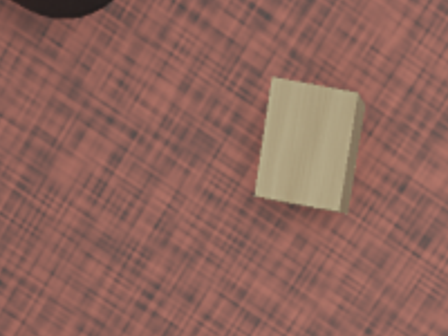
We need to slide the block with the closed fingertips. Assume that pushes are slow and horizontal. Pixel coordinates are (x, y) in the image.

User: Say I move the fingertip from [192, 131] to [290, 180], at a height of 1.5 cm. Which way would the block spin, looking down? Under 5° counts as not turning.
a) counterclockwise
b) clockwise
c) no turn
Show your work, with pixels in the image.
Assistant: In the image, it goes mostly right.
The center of mass is at [312, 149].
The push's line passes below the center of mass.
Pushing right, below the center of mass, turns it counterclockwise.
Answer: a
